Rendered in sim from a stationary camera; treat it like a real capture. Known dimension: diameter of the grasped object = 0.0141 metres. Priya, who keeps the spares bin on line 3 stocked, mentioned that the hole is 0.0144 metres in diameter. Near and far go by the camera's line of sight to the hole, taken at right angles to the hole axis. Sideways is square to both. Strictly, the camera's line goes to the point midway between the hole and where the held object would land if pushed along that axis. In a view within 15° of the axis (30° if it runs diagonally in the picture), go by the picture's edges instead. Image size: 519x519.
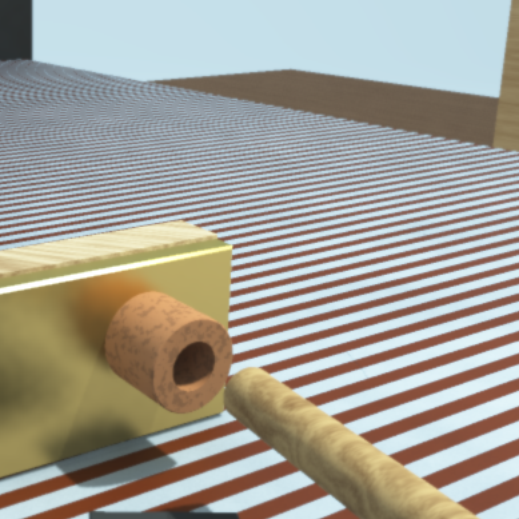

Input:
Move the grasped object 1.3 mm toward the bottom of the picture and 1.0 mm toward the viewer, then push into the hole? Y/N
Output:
No. Tilt the grasped object's tail end 4° toward the top of the picture and 6° away from the viewer, pivoting on its tip. Then make that move, and slide it straight in.
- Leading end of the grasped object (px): (247, 392)
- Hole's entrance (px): (194, 366)
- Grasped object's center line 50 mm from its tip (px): (385, 495)
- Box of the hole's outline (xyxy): [172, 341, 214, 391]
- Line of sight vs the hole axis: 45°
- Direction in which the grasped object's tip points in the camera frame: [-0.36, -0.24, 0.90]
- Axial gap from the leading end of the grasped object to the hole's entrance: 19.6 mm
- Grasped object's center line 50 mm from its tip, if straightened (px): (408, 488)
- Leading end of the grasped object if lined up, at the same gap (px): (242, 395)
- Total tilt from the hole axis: 7°
